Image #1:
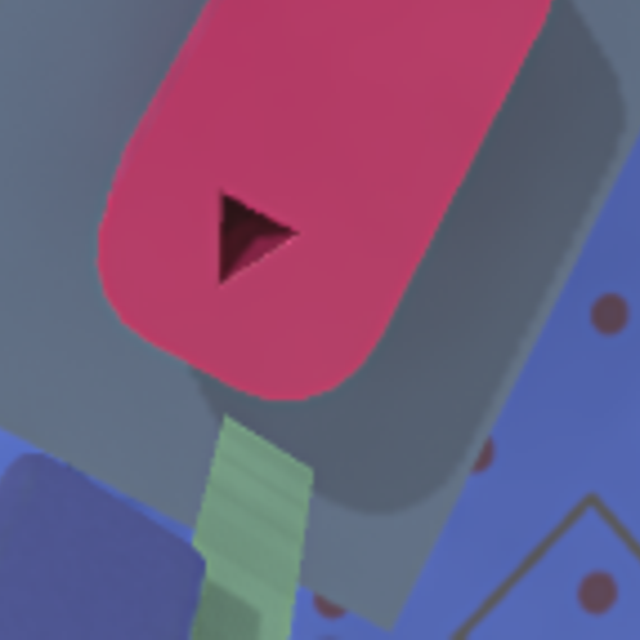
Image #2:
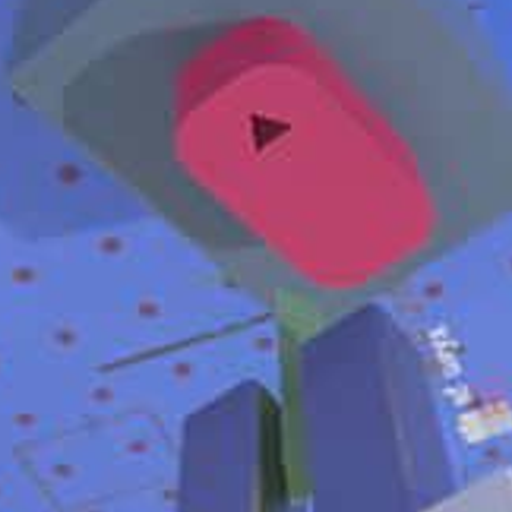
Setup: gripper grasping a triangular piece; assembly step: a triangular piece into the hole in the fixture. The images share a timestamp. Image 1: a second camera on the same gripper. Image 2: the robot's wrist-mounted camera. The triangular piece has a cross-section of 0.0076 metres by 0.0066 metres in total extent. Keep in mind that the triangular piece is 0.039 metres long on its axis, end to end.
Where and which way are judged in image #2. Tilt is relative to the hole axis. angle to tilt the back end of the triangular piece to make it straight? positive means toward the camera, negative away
-10°
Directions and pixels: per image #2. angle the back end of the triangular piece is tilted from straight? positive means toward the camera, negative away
+10°
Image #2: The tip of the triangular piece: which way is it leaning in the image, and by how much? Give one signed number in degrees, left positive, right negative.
-3°
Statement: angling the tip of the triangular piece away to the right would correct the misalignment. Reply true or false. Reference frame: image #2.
false
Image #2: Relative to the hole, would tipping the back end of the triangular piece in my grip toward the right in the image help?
Yes
